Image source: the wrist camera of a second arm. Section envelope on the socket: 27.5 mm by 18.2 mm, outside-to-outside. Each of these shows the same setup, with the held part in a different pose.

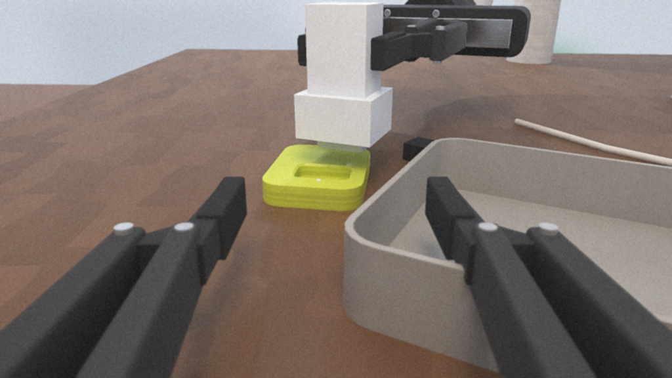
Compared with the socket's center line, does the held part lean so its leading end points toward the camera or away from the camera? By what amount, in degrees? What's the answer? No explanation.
1° away
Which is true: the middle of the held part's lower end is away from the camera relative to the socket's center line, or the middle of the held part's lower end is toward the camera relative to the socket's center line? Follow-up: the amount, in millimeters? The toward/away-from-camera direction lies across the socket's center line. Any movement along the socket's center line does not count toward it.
14.6 mm away
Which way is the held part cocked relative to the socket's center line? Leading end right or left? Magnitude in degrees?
1° right
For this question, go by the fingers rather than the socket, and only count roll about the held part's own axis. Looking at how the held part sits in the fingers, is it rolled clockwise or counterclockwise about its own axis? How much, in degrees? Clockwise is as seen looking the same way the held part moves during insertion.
0°
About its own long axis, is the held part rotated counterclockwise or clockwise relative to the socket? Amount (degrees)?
15° clockwise
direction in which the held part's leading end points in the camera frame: [0.01, 0.92, 0.40]

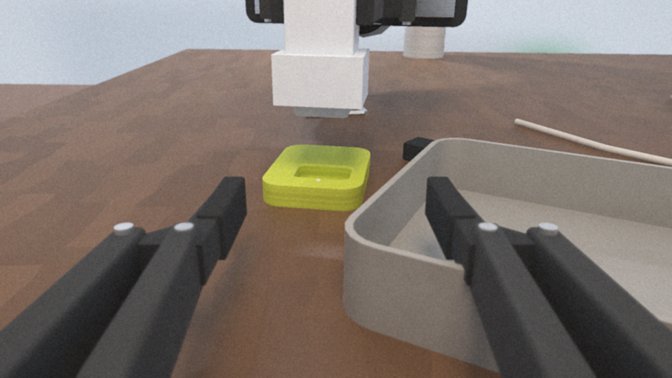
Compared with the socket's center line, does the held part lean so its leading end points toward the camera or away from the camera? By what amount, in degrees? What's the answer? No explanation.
0°
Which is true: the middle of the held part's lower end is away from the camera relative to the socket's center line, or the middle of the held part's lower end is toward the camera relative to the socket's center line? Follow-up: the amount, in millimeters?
0.0 mm
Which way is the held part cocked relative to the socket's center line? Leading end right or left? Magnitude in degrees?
0°
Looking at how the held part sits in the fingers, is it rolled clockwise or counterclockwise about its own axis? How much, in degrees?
0°
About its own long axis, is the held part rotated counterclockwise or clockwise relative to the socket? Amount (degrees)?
0°
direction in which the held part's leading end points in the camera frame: [-0.01, 0.92, 0.38]

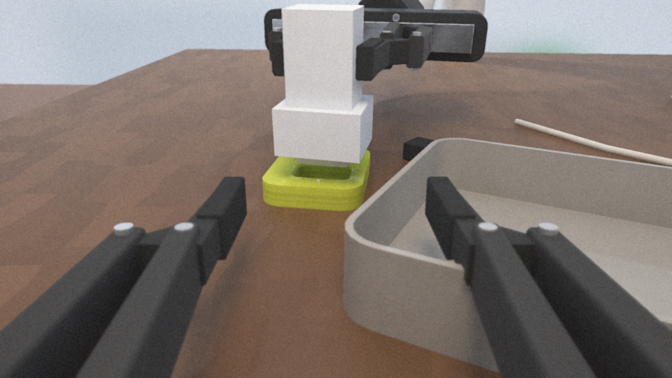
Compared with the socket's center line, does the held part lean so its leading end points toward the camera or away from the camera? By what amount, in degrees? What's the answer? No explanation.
3° away
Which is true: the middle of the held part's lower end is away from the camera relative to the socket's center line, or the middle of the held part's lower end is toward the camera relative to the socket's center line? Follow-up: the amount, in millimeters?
5.0 mm toward
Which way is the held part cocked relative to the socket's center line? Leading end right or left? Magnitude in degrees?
1° right
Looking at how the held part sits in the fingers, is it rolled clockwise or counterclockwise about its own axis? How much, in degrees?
0°
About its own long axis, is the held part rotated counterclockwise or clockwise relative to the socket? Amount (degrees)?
5° clockwise
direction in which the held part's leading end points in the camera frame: [0.00, 0.90, 0.43]

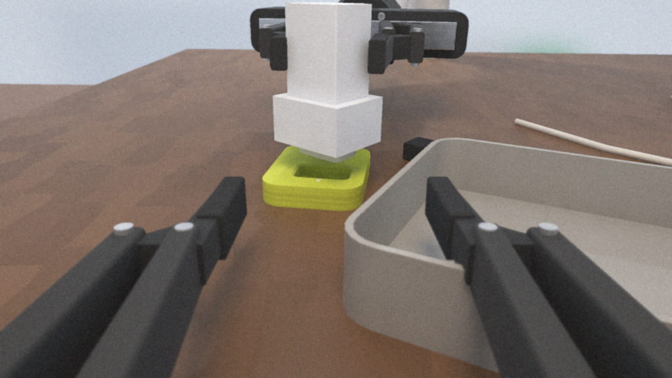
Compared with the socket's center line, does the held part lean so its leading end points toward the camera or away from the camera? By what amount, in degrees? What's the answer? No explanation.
0°
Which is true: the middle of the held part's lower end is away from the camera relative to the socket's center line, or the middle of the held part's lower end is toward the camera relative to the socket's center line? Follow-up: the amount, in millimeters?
0.1 mm away
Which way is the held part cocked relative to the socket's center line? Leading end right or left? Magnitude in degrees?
0°
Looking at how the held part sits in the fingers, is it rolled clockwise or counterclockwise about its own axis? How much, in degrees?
32° clockwise
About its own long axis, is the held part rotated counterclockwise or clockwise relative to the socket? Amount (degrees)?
32° clockwise
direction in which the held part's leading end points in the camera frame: [-0.01, 0.92, 0.38]

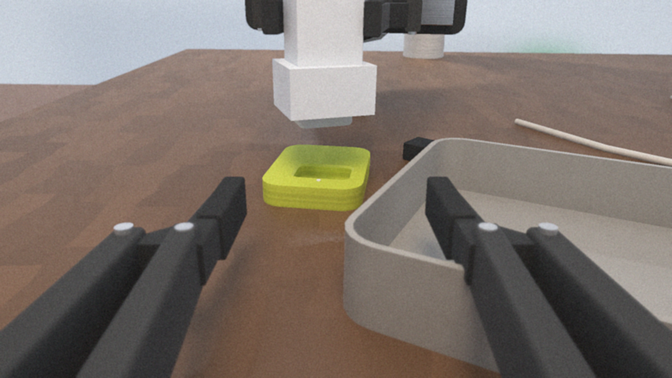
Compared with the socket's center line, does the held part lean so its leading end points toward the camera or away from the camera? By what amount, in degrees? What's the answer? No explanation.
0°
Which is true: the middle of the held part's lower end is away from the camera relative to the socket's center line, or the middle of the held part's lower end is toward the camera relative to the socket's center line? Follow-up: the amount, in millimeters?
0.1 mm toward
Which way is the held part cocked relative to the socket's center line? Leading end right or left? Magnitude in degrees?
0°
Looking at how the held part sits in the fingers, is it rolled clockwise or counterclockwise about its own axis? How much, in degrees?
27° counterclockwise
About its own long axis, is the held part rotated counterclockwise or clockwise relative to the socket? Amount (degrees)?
27° counterclockwise
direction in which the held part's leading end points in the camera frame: [-0.01, 0.92, 0.38]

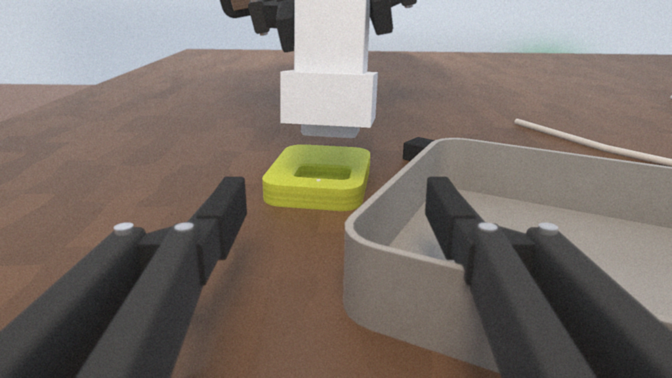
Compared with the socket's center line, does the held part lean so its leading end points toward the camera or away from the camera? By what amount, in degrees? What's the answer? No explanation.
7° toward
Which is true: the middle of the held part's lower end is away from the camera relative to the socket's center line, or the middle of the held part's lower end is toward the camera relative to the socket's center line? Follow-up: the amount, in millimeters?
7.0 mm toward
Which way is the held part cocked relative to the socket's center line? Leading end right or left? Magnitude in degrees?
1° left
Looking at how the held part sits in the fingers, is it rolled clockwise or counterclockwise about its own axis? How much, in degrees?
7° clockwise
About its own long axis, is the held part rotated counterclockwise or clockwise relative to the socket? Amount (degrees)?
0°
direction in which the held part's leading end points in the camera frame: [-0.03, 0.96, 0.28]

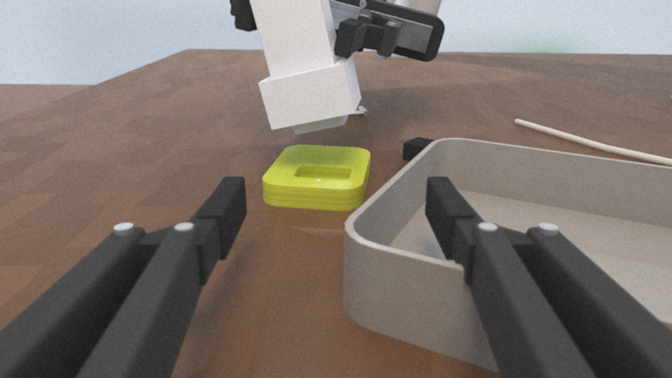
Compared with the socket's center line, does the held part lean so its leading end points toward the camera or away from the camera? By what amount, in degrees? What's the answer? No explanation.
2° toward
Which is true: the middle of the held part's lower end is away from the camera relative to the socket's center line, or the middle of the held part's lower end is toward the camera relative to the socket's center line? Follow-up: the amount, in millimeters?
3.7 mm away
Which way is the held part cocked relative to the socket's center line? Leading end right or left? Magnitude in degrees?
14° right
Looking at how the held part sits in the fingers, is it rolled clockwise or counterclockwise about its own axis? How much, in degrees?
0°
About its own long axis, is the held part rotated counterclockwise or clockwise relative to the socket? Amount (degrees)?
0°
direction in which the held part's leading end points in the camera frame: [0.23, 0.91, 0.34]

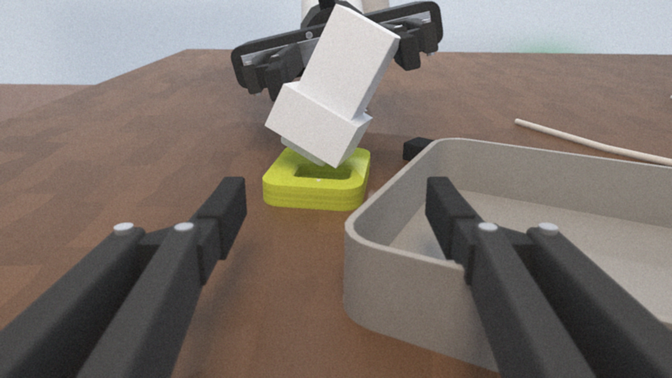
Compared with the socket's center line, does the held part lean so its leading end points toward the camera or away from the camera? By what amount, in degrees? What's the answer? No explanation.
3° away
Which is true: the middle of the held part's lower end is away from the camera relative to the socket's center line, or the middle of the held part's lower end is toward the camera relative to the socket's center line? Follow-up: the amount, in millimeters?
5.6 mm away
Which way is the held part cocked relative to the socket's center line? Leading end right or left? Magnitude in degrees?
26° left
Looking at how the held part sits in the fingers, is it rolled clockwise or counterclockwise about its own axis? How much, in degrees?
20° clockwise
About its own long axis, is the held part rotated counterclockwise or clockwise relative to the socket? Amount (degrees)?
9° clockwise
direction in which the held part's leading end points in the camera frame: [-0.45, 0.81, 0.37]
